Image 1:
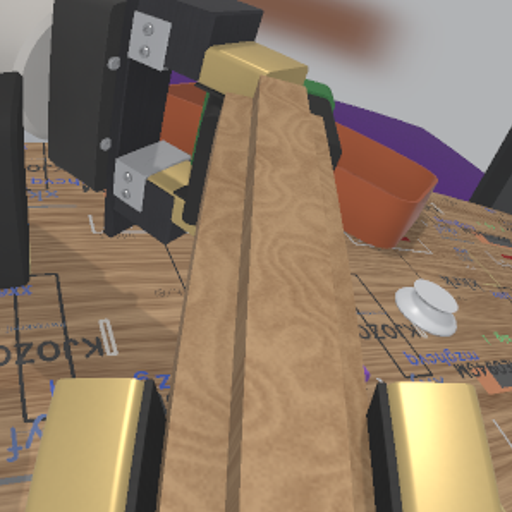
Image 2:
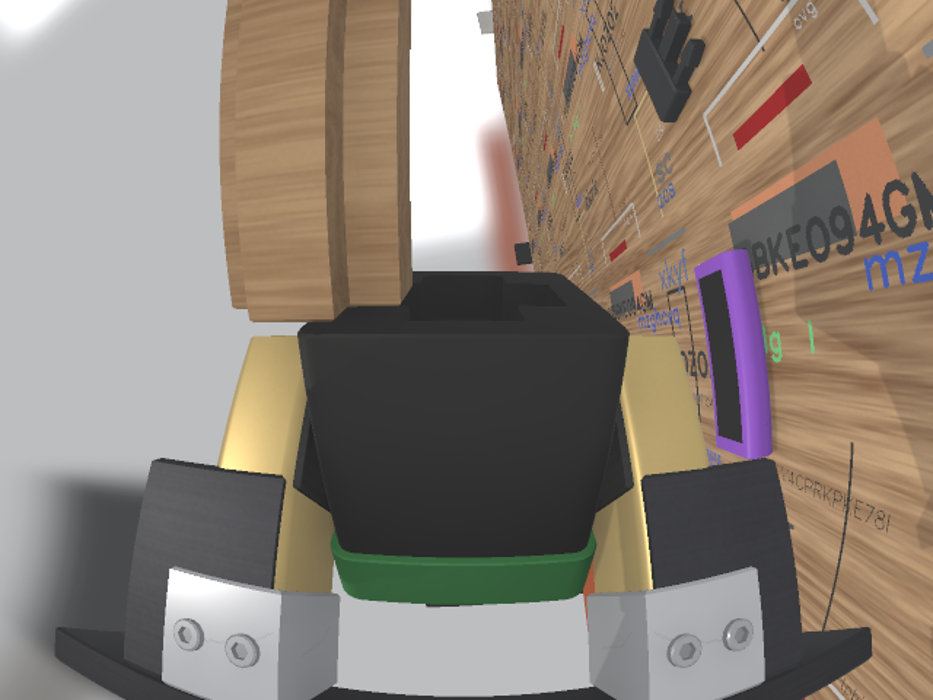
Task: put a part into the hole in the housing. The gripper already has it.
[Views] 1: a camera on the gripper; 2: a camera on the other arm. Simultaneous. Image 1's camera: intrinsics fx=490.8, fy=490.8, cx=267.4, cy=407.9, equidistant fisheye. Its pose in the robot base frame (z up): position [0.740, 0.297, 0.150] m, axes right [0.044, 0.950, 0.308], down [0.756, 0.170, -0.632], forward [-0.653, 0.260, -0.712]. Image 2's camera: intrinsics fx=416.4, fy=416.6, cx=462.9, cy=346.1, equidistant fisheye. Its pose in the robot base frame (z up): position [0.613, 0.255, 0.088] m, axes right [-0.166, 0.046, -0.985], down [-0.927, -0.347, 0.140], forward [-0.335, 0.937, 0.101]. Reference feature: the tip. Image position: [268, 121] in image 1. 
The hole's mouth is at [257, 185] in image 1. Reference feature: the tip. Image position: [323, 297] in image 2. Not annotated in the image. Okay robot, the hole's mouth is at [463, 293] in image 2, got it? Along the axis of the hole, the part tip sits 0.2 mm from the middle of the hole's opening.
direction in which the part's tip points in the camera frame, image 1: [0.01, -0.85, 0.53]
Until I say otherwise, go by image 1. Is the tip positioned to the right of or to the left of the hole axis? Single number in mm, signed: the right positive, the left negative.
2.6
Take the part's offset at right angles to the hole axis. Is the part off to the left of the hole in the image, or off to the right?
It's off to the right.
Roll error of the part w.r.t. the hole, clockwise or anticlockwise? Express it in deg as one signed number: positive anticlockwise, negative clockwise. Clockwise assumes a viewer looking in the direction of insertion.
-1
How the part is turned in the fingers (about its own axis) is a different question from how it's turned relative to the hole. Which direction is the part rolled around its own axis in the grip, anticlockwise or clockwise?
clockwise
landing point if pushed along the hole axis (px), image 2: [324, 298]
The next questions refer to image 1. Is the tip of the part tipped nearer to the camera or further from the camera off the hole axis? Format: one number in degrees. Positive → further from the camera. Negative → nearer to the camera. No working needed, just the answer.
0
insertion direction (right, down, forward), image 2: [0.00, 0.94, 0.35]
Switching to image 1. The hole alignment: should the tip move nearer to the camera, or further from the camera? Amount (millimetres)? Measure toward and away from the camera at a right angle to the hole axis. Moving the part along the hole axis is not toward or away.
further, 22.1 mm
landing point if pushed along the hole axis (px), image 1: [268, 121]
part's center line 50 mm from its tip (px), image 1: [267, 225]
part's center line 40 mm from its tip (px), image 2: [317, 48]
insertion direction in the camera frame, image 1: [0.01, -0.85, 0.53]
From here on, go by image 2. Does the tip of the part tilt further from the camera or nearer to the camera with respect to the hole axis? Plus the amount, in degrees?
0°
